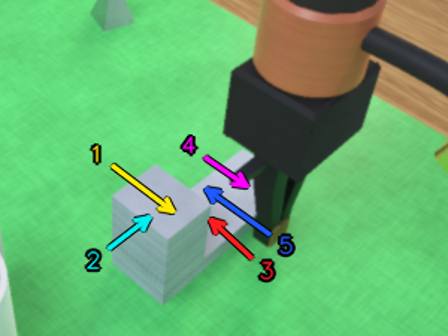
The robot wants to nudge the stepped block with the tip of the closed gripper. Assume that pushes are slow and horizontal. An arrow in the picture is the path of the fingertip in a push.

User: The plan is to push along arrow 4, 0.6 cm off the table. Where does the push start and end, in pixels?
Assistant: From (205, 158) to (246, 185)

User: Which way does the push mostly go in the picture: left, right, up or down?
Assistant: right

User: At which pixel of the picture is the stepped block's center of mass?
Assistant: (183, 224)

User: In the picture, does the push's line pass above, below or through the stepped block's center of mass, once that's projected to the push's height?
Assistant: Above it

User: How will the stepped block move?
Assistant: It slides, and turns clockwise by about 20° (seen from above).
